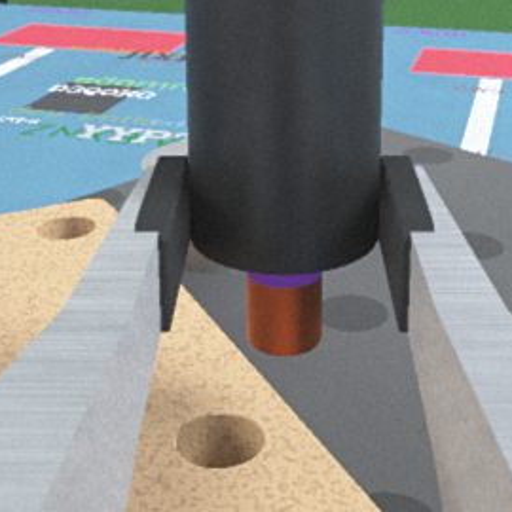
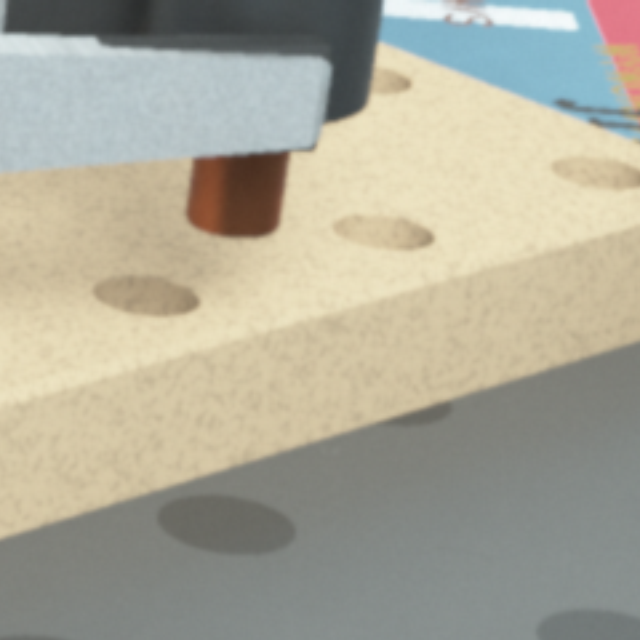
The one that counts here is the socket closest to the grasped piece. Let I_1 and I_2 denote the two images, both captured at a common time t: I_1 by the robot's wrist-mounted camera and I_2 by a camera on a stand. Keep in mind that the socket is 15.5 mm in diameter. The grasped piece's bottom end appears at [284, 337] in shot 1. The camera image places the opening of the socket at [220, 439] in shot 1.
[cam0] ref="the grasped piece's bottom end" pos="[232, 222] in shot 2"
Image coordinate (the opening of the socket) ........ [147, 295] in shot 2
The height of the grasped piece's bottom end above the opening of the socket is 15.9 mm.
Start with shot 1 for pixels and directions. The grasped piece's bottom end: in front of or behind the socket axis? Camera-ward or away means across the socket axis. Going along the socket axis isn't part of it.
behind

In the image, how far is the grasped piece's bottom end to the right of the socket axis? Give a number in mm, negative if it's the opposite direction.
+11.6

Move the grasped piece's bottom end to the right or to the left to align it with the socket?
left

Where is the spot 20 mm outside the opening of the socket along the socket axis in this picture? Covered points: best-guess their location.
[218, 337]

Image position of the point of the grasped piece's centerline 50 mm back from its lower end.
[284, 68]

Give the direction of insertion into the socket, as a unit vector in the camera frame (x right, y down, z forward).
[0.00, 0.97, 0.24]

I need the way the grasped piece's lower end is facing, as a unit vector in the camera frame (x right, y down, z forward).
[0.00, 0.97, 0.24]

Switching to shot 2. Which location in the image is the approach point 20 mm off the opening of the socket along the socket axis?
[164, 167]

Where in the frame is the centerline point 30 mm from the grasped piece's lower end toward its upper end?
[261, 20]

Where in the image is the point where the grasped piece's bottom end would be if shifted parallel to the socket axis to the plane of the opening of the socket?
[217, 324]

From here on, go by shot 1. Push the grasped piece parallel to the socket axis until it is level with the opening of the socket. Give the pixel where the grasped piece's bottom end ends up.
[284, 415]
